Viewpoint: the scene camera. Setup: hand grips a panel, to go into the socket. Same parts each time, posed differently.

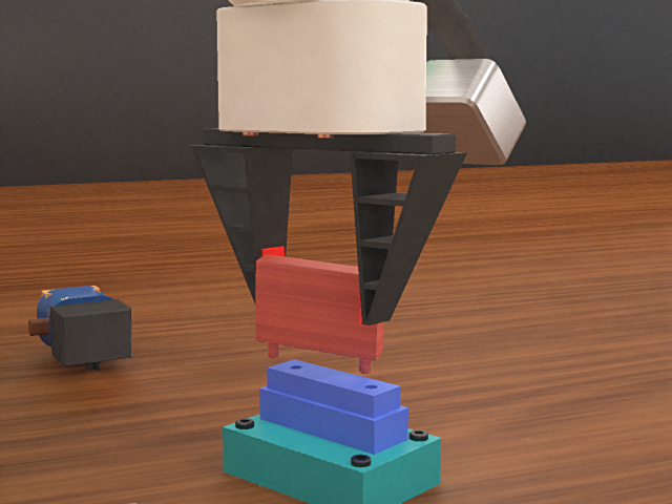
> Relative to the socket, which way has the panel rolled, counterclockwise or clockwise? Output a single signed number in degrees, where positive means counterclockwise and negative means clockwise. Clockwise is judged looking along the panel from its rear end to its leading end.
21.5

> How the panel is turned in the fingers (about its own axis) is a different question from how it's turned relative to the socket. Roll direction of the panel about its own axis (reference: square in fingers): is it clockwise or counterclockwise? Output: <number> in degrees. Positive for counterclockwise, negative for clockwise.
21.1

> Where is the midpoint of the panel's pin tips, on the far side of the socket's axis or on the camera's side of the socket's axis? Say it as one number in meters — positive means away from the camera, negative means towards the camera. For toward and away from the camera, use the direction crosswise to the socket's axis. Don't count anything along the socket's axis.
0.0083

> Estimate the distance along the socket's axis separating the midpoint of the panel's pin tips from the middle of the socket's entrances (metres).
0.0020 m

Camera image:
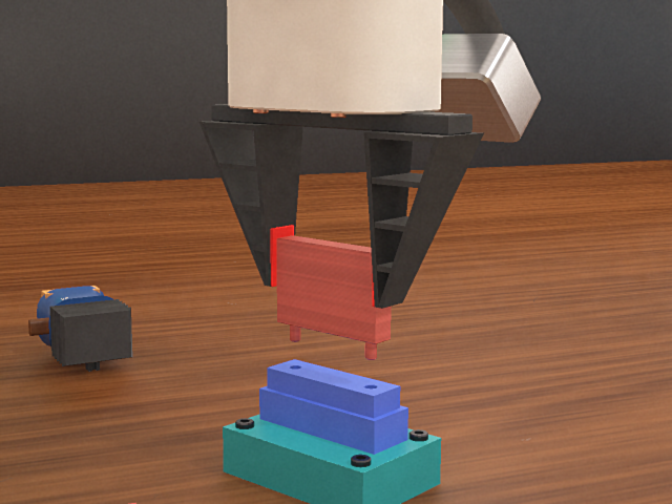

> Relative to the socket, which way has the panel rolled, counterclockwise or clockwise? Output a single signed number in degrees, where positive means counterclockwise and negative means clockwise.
0.0

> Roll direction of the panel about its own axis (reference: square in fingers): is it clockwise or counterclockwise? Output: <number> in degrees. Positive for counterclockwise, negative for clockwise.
0.0

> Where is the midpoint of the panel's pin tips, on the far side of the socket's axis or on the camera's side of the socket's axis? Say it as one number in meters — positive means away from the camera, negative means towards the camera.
0.0000

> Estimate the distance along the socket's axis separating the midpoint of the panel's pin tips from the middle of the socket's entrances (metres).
0.0096 m

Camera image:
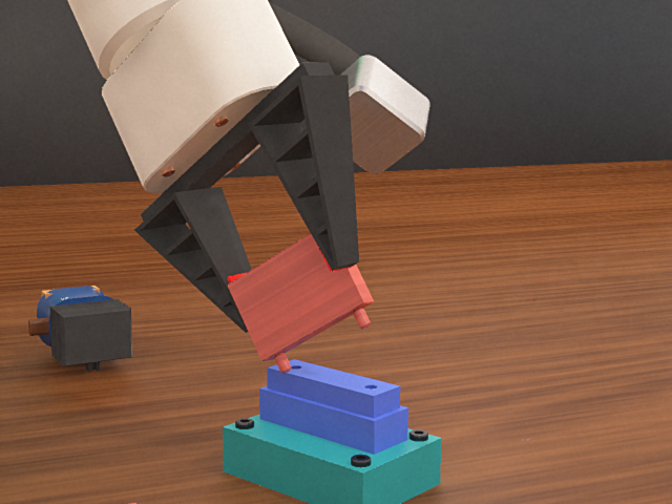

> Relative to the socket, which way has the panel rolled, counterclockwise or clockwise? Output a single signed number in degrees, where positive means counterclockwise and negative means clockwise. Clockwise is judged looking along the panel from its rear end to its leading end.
16.6

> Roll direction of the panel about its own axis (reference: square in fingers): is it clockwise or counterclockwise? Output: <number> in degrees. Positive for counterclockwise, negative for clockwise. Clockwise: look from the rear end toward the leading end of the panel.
16.6

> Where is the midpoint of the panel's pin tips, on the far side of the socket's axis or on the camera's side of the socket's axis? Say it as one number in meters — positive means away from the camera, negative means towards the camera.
-0.0026

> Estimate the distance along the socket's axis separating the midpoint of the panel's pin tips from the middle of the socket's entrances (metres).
0.0103 m

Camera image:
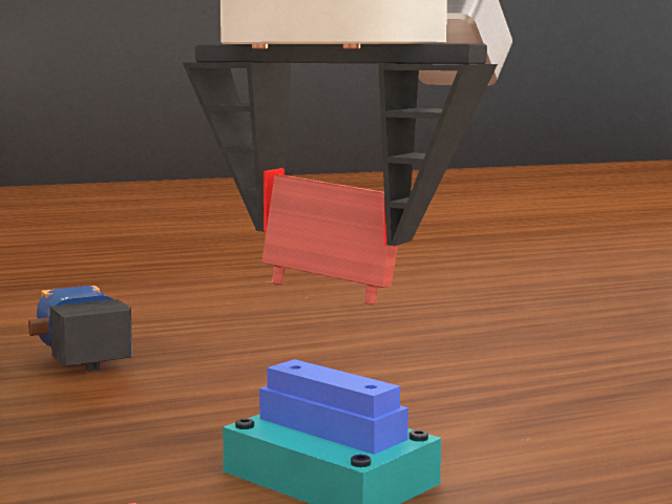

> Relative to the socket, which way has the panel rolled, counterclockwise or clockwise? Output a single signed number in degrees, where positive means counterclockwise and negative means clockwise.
15.8

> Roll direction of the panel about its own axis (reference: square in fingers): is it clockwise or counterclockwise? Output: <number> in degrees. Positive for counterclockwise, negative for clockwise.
7.2

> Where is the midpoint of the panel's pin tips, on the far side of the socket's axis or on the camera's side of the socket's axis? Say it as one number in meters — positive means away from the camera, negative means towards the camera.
-0.0066

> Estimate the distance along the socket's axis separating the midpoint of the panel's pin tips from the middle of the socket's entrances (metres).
0.0307 m

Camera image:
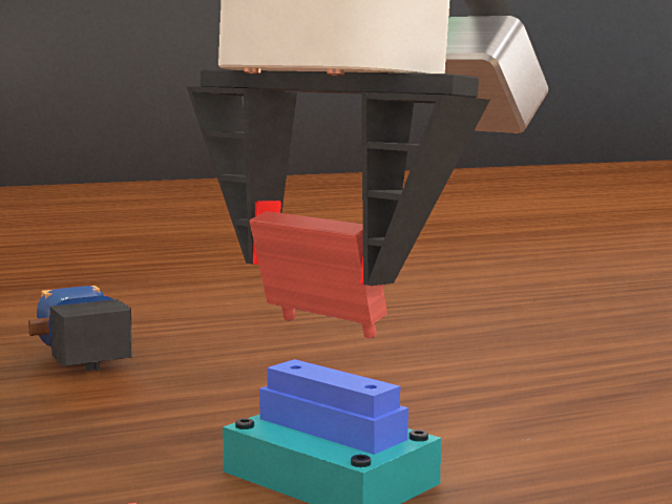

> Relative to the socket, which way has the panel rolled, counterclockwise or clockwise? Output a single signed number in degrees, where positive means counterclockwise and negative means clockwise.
0.0

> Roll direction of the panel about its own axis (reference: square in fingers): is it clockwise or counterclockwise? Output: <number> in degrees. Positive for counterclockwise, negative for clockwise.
0.0

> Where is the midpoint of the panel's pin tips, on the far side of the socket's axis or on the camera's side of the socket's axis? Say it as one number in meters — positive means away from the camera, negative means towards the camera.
-0.0204

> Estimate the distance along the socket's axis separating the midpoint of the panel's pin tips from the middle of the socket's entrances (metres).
0.0227 m

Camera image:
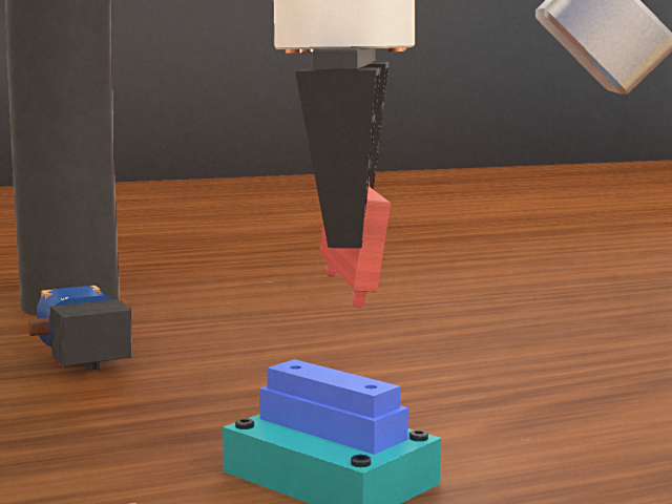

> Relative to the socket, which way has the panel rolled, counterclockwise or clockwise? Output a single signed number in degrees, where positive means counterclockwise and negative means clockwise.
-33.4

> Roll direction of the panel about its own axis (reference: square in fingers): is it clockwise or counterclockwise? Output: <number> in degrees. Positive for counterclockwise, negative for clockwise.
20.6

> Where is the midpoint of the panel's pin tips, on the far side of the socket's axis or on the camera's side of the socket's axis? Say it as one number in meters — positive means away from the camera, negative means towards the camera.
0.0043

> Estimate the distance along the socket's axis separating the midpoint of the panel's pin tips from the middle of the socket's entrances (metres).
0.0296 m

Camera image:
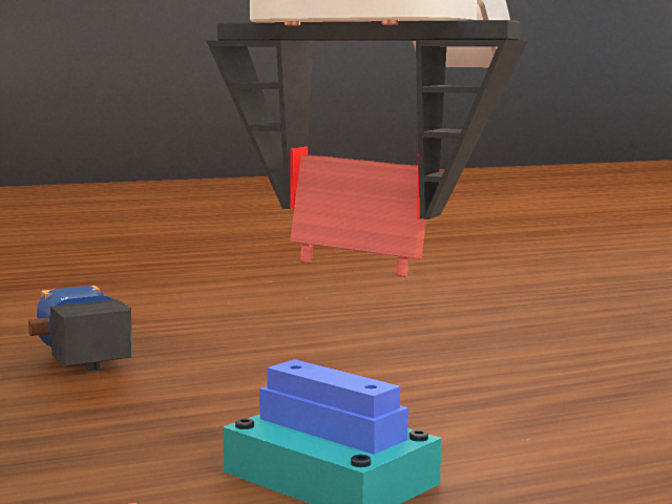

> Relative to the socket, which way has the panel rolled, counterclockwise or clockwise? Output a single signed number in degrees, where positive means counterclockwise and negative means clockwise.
19.4

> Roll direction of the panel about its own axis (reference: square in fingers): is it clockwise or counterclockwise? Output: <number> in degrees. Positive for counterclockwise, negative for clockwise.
4.6

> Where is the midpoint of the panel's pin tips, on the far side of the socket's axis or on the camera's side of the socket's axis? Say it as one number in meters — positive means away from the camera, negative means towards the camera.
-0.0019

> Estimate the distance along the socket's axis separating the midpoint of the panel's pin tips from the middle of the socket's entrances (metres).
0.0380 m

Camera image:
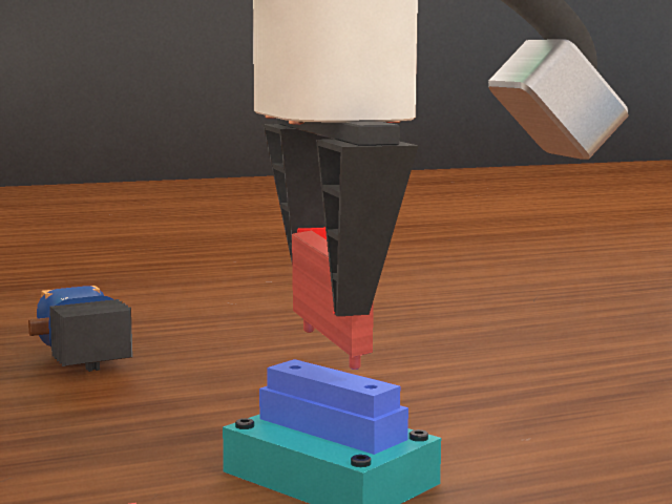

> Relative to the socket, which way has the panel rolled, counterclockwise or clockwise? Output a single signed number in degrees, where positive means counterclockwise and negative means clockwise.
-21.0

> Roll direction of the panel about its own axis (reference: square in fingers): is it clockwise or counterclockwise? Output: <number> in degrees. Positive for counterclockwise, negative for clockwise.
11.6

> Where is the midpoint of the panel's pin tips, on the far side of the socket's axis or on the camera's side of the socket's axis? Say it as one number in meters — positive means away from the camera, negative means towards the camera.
0.0093

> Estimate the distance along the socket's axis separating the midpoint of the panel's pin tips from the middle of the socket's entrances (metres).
0.0074 m
